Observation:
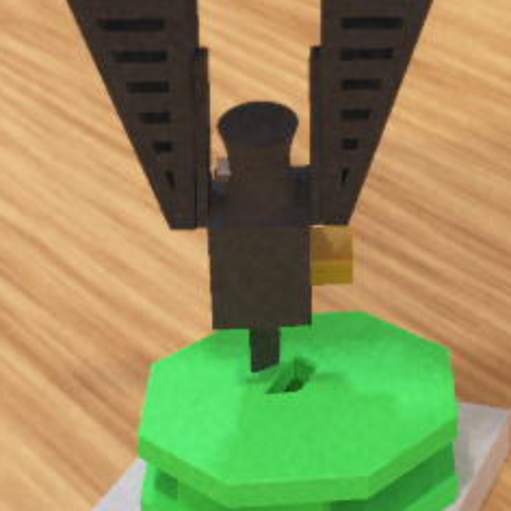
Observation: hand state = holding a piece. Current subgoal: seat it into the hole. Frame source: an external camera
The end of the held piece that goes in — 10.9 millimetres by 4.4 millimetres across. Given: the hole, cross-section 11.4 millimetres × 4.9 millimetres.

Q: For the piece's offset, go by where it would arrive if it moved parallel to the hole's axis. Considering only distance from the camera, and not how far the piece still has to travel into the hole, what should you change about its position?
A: Move it closer to the camera
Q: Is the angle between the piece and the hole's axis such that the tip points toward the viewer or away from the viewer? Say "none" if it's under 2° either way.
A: away
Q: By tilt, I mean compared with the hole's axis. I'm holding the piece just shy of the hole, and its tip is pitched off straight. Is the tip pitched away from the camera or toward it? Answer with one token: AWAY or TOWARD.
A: AWAY
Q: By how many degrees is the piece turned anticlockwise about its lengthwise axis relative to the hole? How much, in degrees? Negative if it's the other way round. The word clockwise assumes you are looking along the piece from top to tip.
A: 22
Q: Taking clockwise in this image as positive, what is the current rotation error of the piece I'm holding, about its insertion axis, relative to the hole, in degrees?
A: -22°
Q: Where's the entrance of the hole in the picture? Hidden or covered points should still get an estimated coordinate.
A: [293, 375]
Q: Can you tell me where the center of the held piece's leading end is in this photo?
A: [266, 349]
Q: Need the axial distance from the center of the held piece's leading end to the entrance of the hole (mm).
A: 3.2 mm
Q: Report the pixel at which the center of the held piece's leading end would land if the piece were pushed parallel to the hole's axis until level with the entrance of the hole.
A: [266, 367]
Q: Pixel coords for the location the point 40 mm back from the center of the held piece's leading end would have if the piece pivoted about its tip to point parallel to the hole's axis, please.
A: [262, 116]
